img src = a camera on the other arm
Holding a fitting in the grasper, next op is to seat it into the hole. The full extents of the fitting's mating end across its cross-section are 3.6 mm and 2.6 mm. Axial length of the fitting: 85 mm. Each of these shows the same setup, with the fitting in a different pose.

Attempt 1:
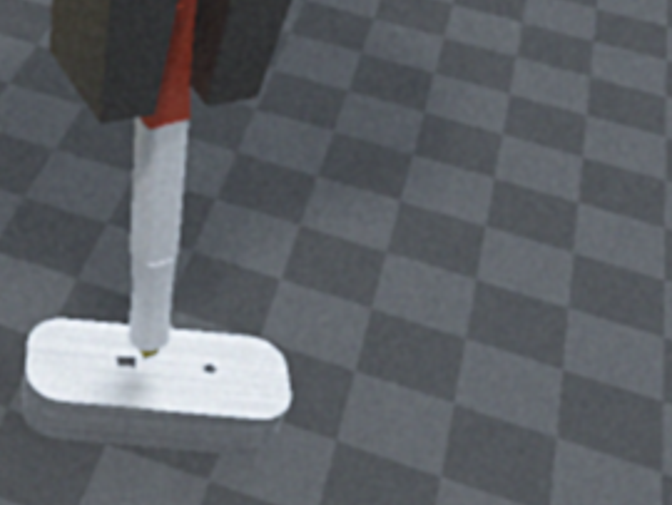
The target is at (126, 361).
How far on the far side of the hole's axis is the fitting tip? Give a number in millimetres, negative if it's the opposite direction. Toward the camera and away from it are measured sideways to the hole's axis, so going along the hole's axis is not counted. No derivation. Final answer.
-0.3
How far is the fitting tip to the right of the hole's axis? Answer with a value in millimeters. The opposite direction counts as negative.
3.9
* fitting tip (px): (147, 354)

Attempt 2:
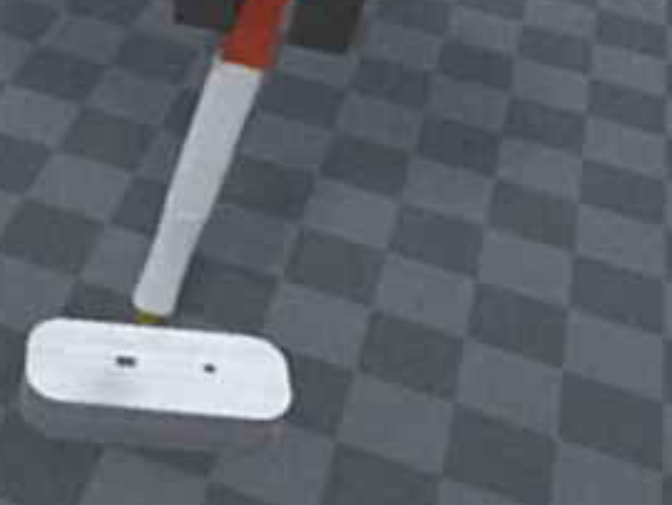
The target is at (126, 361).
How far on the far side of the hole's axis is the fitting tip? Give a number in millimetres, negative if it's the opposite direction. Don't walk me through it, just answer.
2.7
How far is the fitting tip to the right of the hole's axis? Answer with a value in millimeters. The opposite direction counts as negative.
2.0
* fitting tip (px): (145, 322)

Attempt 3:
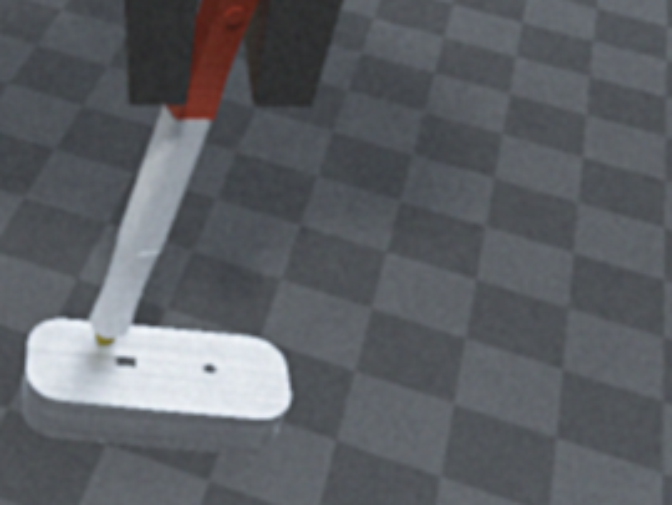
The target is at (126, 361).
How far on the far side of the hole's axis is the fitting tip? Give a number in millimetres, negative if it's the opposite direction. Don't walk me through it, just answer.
3.3
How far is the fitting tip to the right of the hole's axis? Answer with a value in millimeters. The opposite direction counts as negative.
-5.4
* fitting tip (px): (102, 342)

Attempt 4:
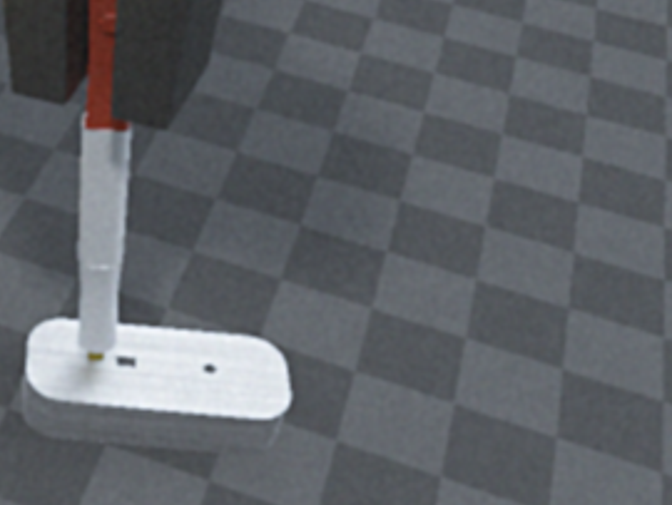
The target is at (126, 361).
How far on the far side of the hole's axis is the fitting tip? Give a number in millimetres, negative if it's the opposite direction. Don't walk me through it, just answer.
-1.3
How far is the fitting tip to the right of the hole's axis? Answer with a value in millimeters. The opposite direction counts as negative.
-6.1
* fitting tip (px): (95, 357)

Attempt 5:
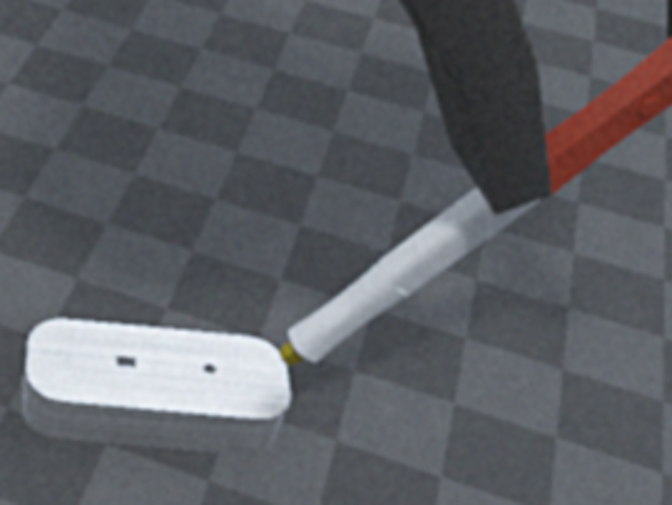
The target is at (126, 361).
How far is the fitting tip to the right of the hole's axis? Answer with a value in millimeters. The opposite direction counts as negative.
29.3
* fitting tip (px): (284, 359)

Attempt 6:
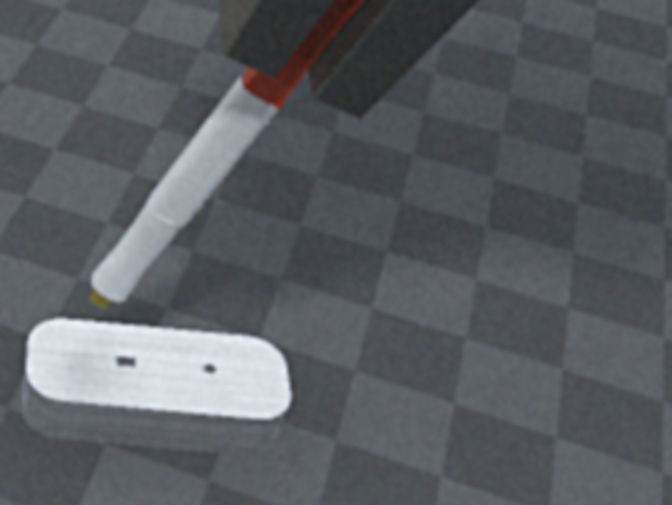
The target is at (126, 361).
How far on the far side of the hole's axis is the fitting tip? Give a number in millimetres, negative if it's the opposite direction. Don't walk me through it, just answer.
6.3
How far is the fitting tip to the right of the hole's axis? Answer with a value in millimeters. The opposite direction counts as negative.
-8.1
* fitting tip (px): (96, 302)

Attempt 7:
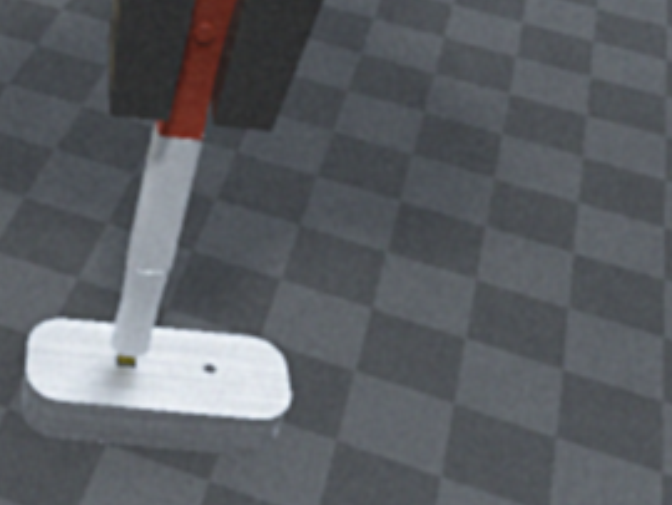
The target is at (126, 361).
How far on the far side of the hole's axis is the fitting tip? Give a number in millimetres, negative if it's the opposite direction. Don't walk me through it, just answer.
0.0
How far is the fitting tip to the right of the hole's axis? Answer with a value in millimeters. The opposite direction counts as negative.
0.0
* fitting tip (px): (126, 360)

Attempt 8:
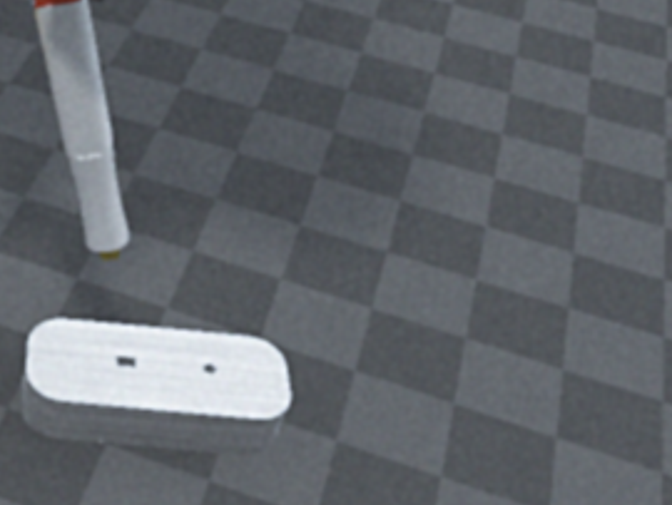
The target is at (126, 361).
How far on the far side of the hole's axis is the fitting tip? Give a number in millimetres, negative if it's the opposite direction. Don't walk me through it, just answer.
3.2
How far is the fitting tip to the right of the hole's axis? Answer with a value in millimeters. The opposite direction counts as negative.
-7.0
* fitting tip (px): (111, 256)
